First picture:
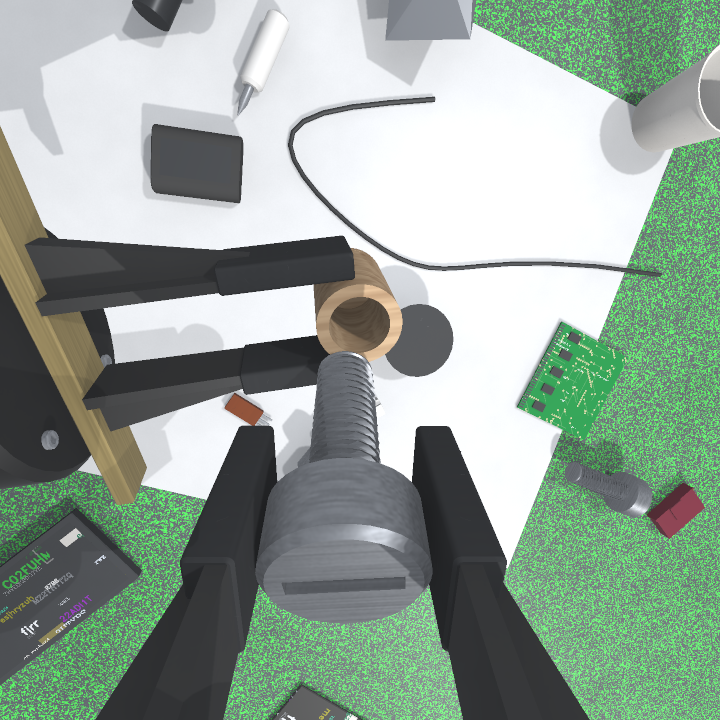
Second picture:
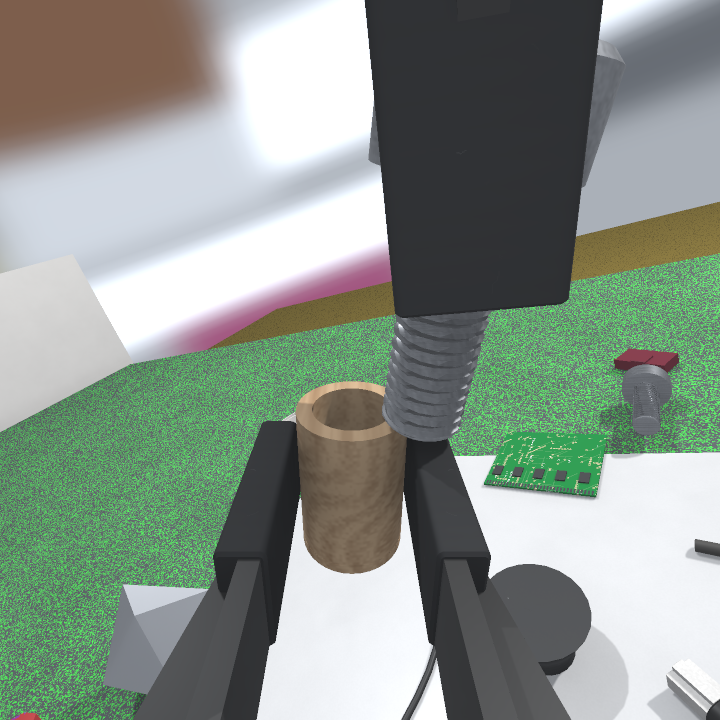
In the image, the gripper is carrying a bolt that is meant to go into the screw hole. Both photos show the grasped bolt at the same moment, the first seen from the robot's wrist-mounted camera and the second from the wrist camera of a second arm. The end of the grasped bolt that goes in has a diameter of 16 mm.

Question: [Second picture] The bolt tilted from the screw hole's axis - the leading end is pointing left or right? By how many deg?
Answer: Left, 5°
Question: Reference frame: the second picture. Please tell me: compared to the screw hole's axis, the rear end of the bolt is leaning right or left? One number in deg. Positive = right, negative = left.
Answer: 5
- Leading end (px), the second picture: (420, 416)
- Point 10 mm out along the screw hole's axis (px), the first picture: (364, 342)
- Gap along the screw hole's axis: 1.1 mm
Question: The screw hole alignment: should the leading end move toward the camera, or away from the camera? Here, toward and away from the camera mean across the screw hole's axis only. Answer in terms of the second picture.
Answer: Away
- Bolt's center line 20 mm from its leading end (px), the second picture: (439, 326)
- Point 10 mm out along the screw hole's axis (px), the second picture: (352, 365)
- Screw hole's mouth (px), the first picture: (359, 325)
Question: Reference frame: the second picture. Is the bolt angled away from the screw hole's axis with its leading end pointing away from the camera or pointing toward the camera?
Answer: Away
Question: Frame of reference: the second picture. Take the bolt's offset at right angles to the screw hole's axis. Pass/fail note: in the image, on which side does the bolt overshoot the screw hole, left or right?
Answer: Right
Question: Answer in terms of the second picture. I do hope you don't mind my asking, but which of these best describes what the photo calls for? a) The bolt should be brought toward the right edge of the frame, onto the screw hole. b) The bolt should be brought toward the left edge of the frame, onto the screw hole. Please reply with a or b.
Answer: b
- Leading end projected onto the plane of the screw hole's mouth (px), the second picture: (420, 421)
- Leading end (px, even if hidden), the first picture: (345, 372)
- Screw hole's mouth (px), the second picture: (352, 407)
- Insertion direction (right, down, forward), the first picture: [-0.10, -0.49, 0.87]
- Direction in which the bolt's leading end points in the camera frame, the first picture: [-0.01, -0.57, 0.82]
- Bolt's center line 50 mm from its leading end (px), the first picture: (344, 531)
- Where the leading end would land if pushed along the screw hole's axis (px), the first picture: (344, 370)
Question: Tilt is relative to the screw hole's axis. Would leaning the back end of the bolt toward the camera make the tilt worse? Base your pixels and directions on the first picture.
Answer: No
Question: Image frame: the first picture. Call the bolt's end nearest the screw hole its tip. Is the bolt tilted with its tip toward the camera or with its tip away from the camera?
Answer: It's tilted 4° with its tip toward the camera.
